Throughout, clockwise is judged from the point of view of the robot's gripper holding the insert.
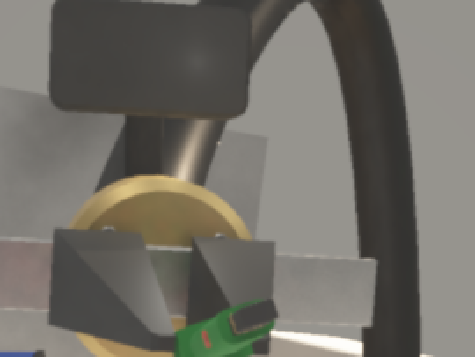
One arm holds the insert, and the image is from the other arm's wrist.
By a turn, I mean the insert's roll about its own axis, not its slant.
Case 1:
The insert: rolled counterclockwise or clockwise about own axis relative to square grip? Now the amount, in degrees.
21° clockwise
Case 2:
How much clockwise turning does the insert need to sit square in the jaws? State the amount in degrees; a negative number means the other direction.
-21
